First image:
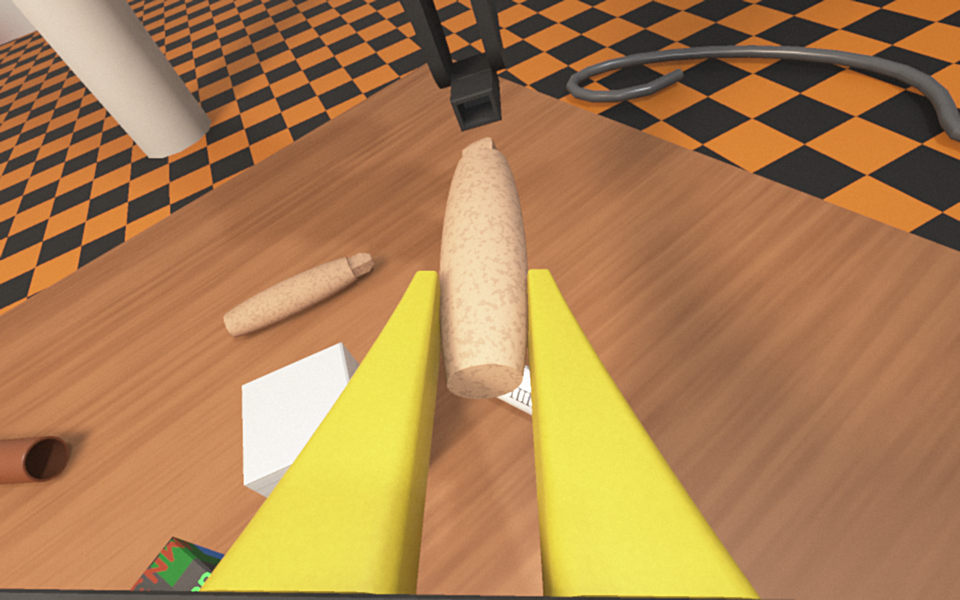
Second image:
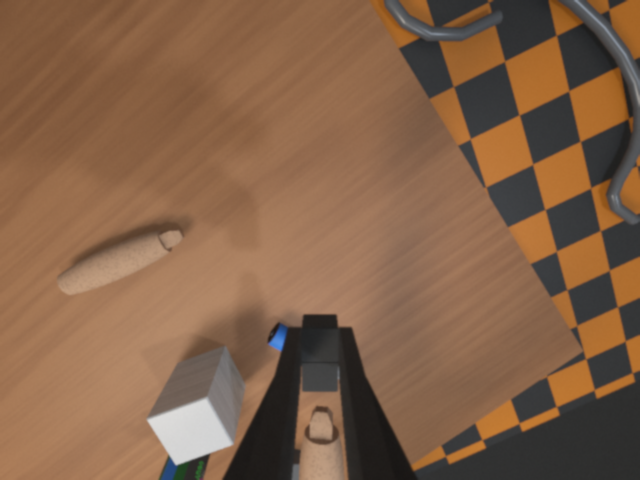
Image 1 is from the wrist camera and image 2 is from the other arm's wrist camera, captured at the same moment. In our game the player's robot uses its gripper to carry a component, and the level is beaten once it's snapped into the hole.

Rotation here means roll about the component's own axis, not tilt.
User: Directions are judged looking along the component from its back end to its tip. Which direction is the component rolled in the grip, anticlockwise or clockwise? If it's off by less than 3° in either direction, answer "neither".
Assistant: Anticlockwise
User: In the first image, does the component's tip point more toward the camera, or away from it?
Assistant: Away
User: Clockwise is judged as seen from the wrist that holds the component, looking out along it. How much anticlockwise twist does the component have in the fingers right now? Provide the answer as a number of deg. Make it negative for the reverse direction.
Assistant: 22.6
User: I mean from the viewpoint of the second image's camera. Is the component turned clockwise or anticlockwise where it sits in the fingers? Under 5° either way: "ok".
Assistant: Clockwise
